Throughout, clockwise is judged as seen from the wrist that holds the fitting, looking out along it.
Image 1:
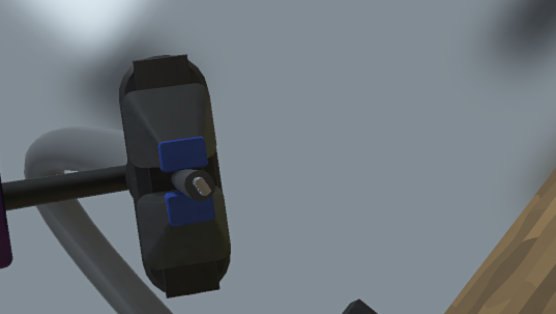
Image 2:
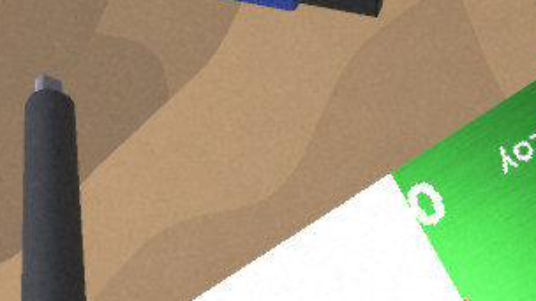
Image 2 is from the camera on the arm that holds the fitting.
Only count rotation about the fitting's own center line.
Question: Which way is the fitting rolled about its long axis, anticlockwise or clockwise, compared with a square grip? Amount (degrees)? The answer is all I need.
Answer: Clockwise, 26 deg
